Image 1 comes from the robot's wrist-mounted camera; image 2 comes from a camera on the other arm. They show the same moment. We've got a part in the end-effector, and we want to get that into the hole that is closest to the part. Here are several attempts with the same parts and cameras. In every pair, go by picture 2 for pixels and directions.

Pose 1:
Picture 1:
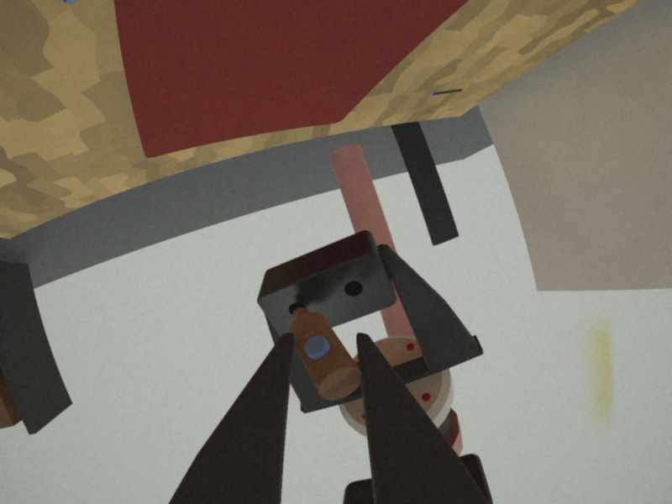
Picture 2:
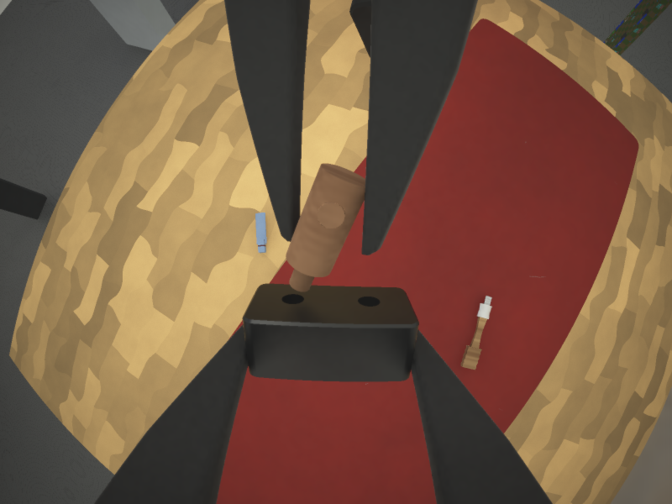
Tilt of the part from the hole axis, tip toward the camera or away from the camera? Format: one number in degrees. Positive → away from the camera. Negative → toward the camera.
11
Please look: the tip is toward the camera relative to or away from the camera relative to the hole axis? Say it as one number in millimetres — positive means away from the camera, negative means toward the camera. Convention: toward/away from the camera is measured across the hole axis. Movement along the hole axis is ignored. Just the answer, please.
0
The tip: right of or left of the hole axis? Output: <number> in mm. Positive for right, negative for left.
2
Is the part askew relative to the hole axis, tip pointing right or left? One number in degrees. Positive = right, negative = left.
-19
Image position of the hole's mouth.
(292, 299)
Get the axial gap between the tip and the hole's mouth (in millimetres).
4 mm

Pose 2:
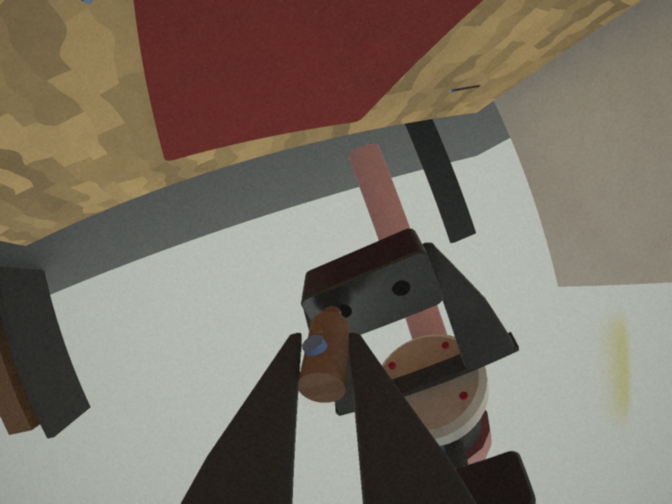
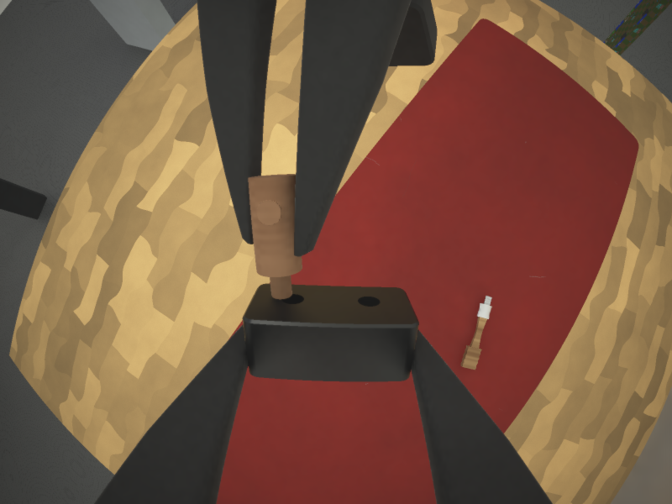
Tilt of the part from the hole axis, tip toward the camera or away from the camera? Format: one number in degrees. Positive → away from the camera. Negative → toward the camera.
-3
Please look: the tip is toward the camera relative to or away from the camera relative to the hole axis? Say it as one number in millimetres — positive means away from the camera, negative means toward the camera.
2
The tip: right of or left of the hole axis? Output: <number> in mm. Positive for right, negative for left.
-3
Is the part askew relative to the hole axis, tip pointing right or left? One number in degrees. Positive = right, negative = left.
3
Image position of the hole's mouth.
(292, 299)
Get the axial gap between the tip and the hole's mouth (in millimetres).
0 mm

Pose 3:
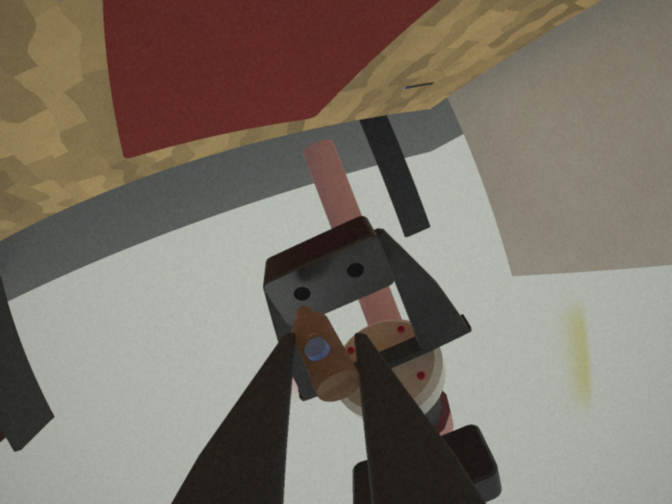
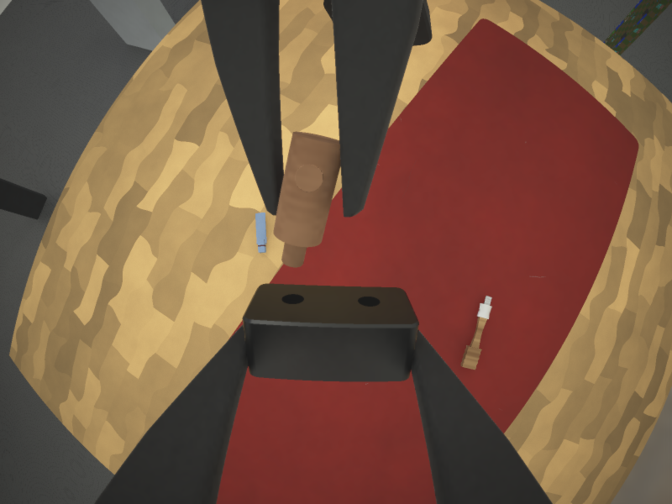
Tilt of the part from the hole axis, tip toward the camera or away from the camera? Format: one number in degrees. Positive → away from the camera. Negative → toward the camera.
8
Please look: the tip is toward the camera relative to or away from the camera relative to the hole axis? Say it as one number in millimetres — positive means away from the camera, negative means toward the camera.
0
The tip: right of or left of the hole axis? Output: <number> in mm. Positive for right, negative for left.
0
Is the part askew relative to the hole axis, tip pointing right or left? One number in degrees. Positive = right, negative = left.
-11
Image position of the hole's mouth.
(292, 299)
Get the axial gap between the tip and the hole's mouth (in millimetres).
11 mm
